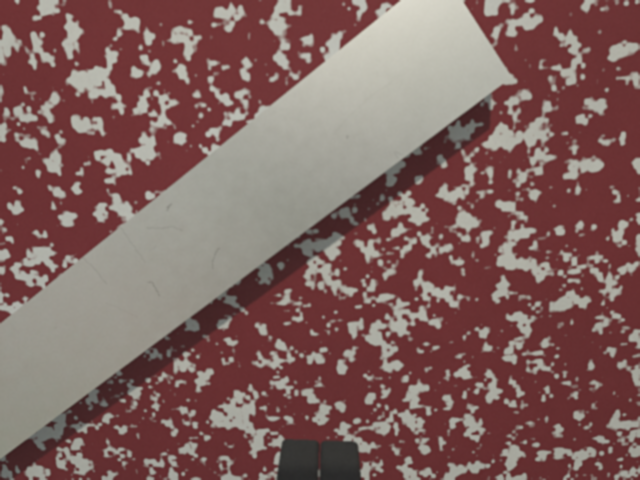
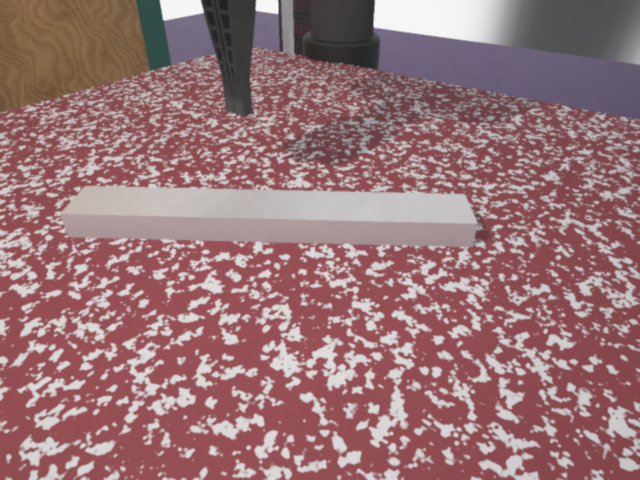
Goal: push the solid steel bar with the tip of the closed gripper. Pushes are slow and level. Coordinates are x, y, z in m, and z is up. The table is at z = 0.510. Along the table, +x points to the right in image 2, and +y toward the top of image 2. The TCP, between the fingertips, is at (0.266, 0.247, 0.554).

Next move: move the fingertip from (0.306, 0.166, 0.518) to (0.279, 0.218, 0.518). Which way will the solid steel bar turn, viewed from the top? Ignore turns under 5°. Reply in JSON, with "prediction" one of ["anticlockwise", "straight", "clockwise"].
{"prediction": "anticlockwise"}
